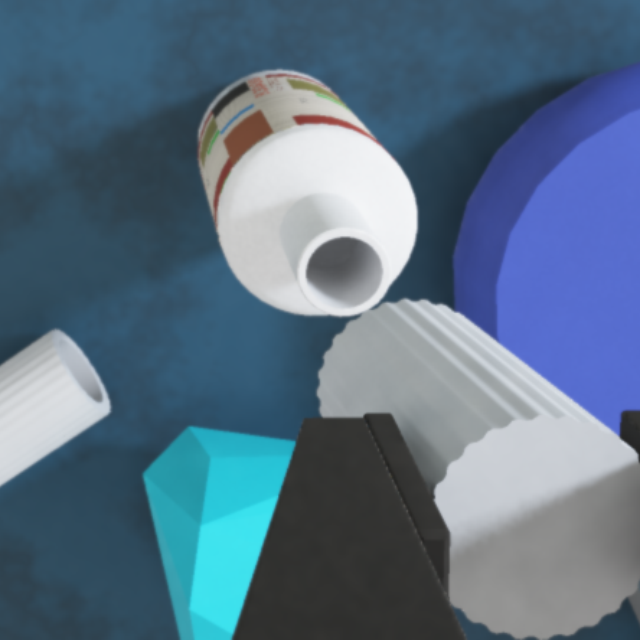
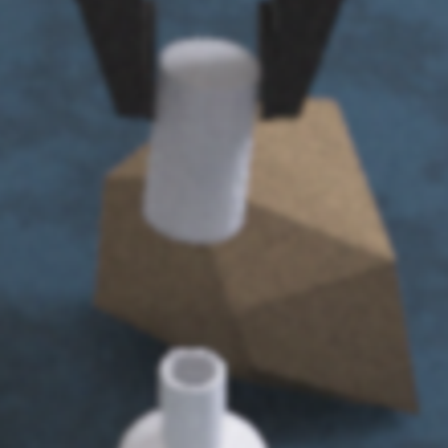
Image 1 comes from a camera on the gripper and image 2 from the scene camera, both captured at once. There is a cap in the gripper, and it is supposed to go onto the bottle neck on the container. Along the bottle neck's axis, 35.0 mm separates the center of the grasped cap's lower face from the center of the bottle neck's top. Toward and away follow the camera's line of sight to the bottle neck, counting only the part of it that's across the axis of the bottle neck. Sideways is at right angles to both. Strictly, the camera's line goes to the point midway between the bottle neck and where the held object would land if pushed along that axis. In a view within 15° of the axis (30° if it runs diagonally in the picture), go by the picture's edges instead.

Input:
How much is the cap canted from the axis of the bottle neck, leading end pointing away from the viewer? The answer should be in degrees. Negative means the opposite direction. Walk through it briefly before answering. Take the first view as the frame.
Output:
If it were straight, the cap would be seen about 27° from end-on
It's seen about 26° from end-on
Its back end leans 27 - 26 = 1° toward the viewer, so its leading end points away from the viewer
=> 1
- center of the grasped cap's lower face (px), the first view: [406, 386]
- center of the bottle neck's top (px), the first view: [344, 272]
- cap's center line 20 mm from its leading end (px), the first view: [486, 469]
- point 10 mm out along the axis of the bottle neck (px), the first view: [359, 300]
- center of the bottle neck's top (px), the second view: [192, 369]
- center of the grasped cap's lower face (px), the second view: [192, 214]
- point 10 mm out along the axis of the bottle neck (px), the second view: [193, 326]
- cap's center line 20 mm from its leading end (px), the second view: [204, 118]
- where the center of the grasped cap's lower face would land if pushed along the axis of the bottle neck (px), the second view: [192, 368]
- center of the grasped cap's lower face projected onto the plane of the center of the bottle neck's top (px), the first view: [342, 269]
